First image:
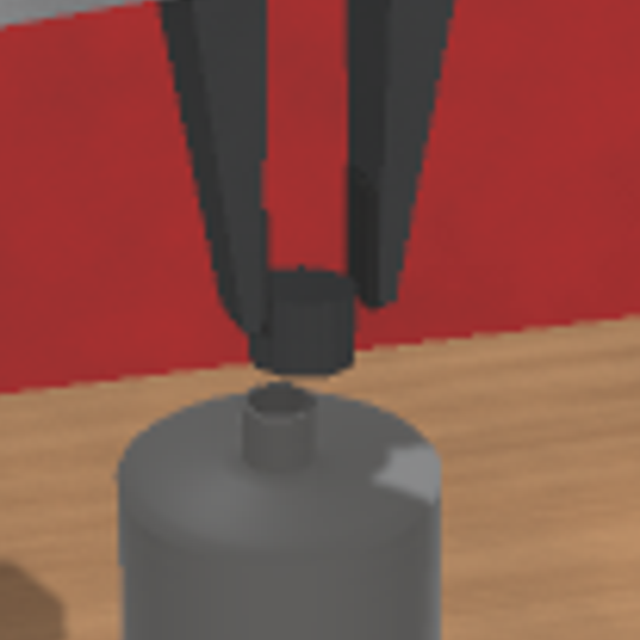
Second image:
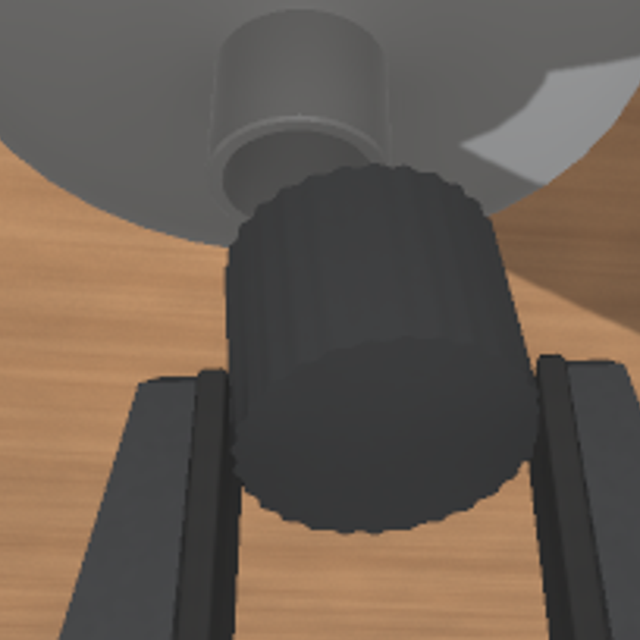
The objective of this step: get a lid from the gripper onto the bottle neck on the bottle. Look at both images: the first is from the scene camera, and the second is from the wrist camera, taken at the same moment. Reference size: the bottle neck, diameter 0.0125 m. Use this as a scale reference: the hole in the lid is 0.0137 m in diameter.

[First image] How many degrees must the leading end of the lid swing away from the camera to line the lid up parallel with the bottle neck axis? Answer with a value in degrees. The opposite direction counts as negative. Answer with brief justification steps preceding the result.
Leading end at (301, 359)
10 mm back along its center line: (303, 303)
If it were straight, that would be at (301, 307)
The difference has a component of 4.6 px further from the camera
At about 3.06 px/mm, that's 4.6 / 3.06 = 1.5 mm
Its back end leans asin(1.5 / 10) = 9° that way, so its leading end points nearer to the camera
Final answer: +9
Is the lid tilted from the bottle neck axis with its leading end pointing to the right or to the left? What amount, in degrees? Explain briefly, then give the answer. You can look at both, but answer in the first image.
Leading end at (301, 359)
10 mm back along its center line: (303, 303)
If it were straight, that would be at (301, 307)
The difference has a component of 2.7 px to the right
At about 6.17 px/mm, that's 2.7 / 6.17 = 0.4 mm
Its back end leans asin(0.4 / 10) = 2° that way, so its leading end points to the left
Final answer: Left, 2°
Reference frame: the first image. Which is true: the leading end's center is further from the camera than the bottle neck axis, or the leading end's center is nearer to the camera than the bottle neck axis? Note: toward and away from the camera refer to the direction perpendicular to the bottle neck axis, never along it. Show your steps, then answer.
The first image: leading end at (301, 359), bottle neck at (278, 400)
The second image: leading end at (362, 266), bottle neck at (299, 181)
Let g be the gap along the axis, d the offset away from the first image's camera, and s the offset to the right in the first image
s ≈ 3.8 mm
In the first image it looks 6.7 mm out along the axis: 0.85 g + 0.52 d = 6.7
In the second image it looks 5.2 mm out along the axis: 0.76 g - 0.61 d + 0.2 s = 5.2
Solving: g = 7.0 mm, d = 1.4 mm
Final answer: Further
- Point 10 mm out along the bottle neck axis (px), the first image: (277, 348)
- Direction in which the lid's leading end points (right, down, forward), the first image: [-0.05, 0.93, 0.36]
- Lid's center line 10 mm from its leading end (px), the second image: (382, 394)
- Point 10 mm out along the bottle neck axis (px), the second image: (296, 307)
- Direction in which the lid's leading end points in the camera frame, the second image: [-0.14, -0.59, 0.80]
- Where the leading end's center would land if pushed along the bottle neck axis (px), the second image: (360, 180)
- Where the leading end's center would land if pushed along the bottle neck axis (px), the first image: (301, 395)
